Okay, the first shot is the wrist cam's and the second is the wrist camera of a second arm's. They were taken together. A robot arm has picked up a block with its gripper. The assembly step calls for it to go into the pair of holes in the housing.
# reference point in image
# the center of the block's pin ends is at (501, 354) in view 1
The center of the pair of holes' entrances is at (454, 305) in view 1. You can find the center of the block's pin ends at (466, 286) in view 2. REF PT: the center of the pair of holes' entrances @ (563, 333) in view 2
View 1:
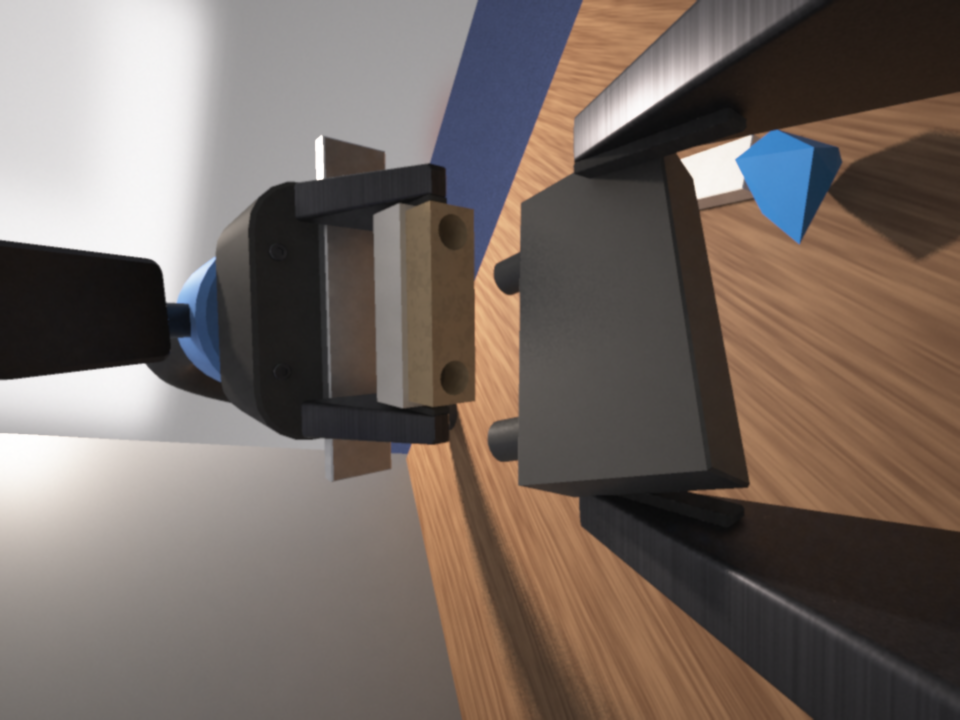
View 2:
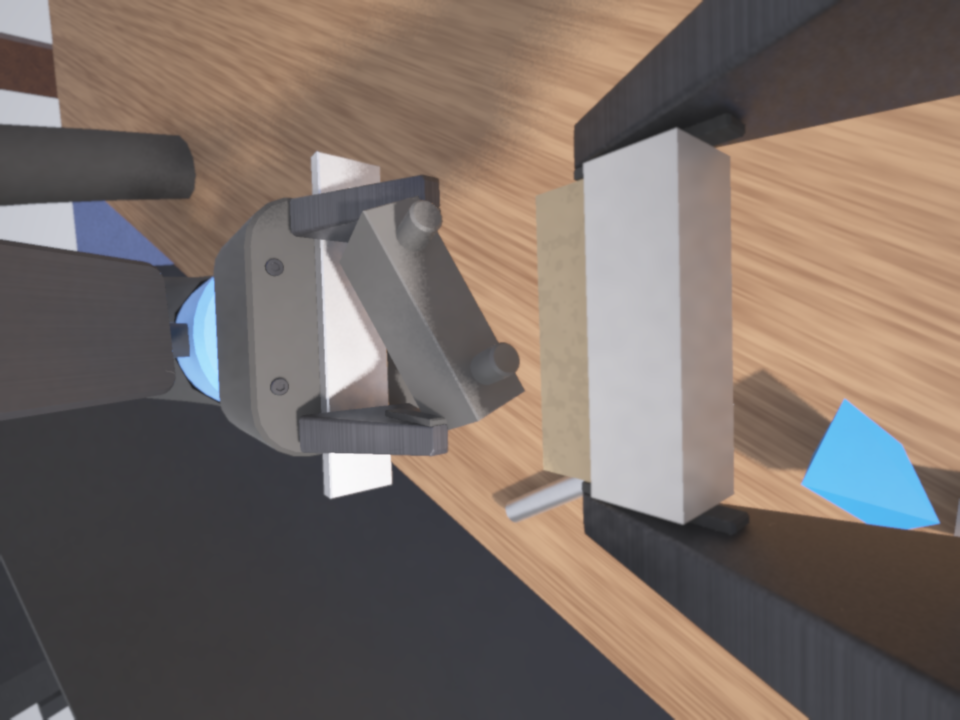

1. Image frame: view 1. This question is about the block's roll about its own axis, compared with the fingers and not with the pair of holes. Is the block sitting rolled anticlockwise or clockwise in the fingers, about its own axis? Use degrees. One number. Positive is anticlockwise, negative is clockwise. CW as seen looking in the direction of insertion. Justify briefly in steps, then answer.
Across its leading end, its midline runs from (498, 461) to (503, 265)
Square in the fingers, that would run from (526, 460) to (477, 254)
So it's rolled about 23° clockwise
Answer: -23

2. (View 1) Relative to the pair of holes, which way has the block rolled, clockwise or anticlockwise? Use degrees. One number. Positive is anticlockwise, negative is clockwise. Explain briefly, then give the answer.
Across its leading end, its midline runs from (498, 461) to (503, 265)
Matched to the pair of holes, that would run from (523, 461) to (479, 254)
So it's rolled about 20° clockwise
Answer: -20

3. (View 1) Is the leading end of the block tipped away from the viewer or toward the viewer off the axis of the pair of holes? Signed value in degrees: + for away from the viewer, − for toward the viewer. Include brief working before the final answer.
If it were straight, the block would be seen about 41° from end-on
It's seen about 53° from end-on
Its rear end leans 53 - 41 = 12° away from the viewer, so its leading end points toward the viewer
Answer: -12

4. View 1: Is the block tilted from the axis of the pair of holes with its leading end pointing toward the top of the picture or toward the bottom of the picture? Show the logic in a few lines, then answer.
Leading end at (501, 354)
30 mm back along its center line: (661, 302)
If it were straight, that would be at (649, 363)
The difference has a component of 60.0 px toward the top of the picture
At about 7.29 px/mm, that's 60.0 / 7.29 = 8.2 mm
Its rear end leans asin(8.2 / 30) = 16° that way, so its leading end points toward the bottom of the picture
Answer: down

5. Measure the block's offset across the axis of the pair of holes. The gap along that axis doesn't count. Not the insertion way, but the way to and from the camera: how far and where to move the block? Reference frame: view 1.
4.1 mm farther from the camera

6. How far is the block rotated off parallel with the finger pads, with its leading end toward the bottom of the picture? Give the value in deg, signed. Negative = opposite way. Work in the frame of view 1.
15

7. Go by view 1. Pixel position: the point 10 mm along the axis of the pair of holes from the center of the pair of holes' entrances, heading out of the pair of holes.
(482, 303)

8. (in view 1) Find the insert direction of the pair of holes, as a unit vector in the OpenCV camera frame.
[-0.62, -0.04, 0.78]

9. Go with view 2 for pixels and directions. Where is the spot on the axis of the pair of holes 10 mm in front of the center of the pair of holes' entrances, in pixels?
(521, 335)

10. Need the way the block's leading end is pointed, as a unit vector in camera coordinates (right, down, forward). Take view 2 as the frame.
[0.45, -0.26, -0.86]

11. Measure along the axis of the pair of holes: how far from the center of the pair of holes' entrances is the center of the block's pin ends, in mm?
20.5 mm

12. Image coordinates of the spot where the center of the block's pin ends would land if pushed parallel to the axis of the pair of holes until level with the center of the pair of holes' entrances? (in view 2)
(545, 273)

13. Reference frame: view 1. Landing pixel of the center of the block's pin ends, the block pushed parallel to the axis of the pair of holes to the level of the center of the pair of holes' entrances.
(439, 351)
